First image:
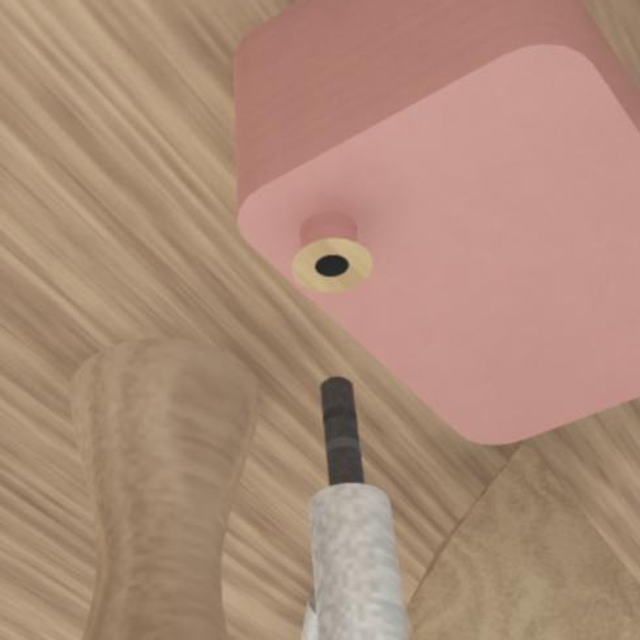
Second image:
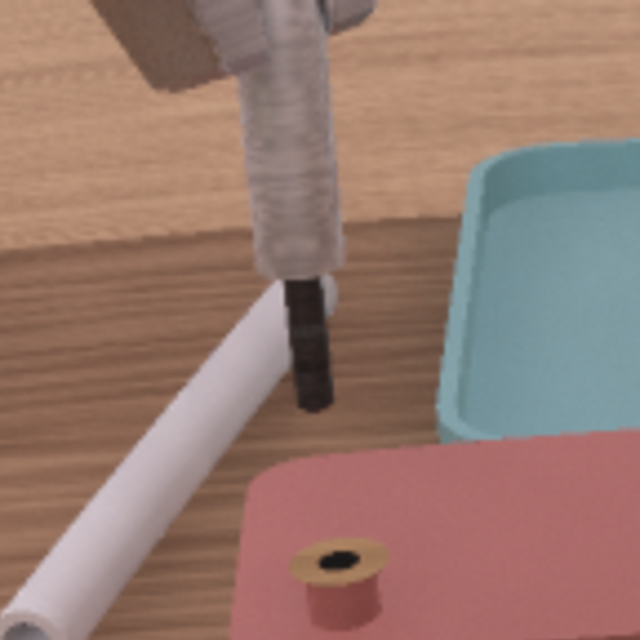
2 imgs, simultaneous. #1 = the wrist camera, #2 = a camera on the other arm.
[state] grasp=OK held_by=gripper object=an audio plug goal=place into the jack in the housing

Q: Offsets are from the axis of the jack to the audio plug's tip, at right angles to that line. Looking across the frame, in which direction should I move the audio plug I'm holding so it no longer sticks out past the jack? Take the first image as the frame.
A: To the right.

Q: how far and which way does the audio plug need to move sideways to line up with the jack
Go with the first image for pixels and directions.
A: 1.0 mm right

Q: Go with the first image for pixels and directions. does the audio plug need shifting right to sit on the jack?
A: yes
